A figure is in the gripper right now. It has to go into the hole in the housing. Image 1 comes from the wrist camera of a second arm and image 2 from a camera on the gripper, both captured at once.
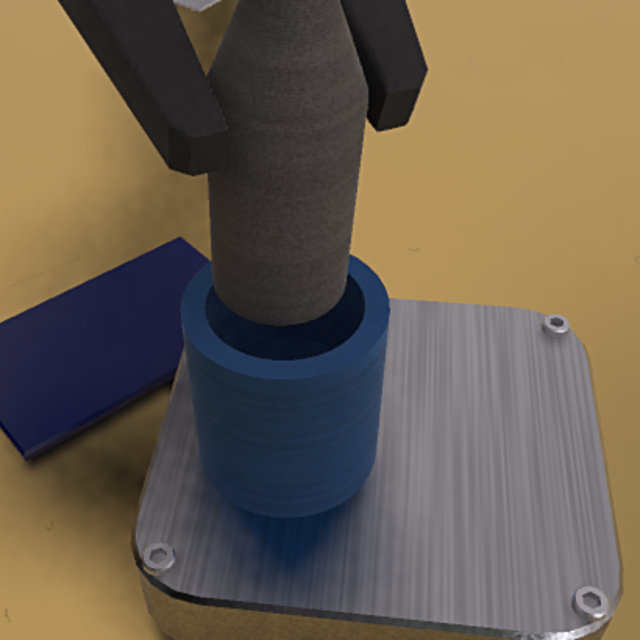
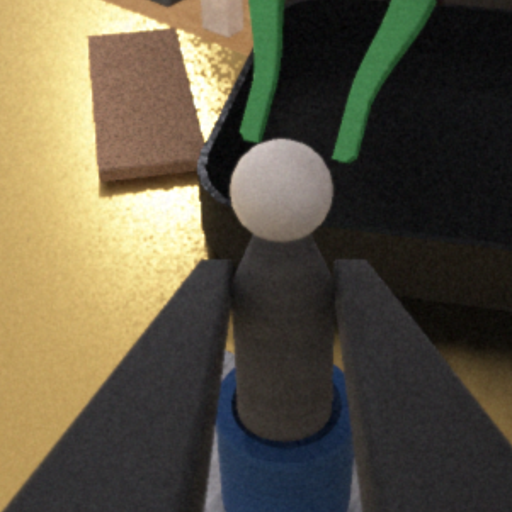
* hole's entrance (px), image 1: (285, 303)
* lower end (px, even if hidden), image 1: (279, 278)
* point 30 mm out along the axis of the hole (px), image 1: (280, 89)
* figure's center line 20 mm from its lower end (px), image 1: (284, 151)
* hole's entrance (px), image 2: (286, 403)
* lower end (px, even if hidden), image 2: (284, 407)
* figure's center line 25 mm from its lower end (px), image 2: (283, 302)
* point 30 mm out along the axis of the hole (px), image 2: (286, 287)
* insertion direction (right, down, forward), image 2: [0.00, 0.75, 0.67]
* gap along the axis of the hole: 2.0 mm
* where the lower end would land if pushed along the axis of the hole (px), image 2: (284, 414)
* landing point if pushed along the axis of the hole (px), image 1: (279, 290)

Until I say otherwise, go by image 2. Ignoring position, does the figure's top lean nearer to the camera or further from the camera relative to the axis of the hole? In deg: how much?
6 degrees further

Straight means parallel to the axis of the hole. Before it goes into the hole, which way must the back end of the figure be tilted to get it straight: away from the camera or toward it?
The back end must be tilted 6° toward the camera.

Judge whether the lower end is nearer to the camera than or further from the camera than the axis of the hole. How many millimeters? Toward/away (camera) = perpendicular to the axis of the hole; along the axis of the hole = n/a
2.7 mm nearer

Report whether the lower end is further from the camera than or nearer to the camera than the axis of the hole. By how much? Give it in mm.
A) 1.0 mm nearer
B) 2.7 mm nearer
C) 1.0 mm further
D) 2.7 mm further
B

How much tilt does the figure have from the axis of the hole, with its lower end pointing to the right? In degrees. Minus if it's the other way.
1

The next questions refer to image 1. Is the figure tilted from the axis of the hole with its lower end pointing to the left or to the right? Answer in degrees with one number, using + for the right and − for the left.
-3

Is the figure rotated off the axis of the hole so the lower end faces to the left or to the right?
left
